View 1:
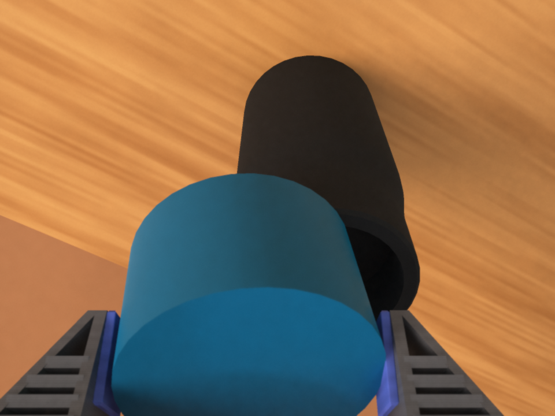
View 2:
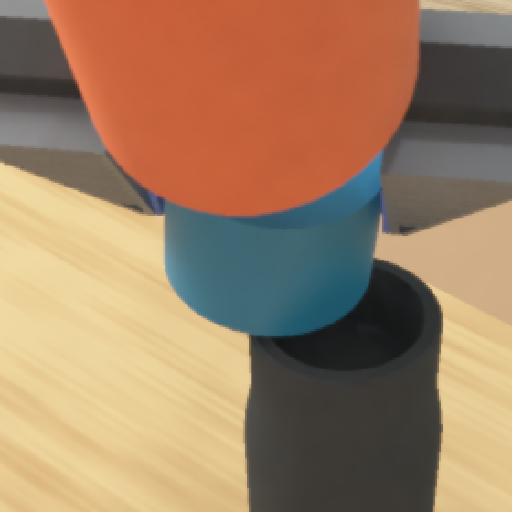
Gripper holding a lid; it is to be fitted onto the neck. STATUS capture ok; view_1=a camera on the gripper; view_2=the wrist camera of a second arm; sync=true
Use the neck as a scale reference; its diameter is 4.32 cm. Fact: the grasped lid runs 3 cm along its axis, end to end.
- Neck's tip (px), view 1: [327, 286]
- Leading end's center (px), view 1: [242, 263]
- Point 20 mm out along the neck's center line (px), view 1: [334, 354]
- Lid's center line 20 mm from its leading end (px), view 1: [248, 336]
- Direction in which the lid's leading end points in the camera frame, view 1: [-0.11, -0.61, 0.79]
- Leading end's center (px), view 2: [267, 260]
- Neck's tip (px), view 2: [344, 315]
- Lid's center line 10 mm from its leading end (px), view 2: [270, 226]
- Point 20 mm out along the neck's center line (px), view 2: [346, 241]
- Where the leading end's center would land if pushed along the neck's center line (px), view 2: [267, 276]
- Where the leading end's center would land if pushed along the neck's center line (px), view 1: [243, 250]

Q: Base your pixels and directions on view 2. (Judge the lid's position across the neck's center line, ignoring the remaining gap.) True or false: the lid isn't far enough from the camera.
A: False

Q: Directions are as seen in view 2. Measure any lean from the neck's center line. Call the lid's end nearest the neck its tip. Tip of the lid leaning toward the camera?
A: No

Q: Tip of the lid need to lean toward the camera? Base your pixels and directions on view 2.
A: Yes
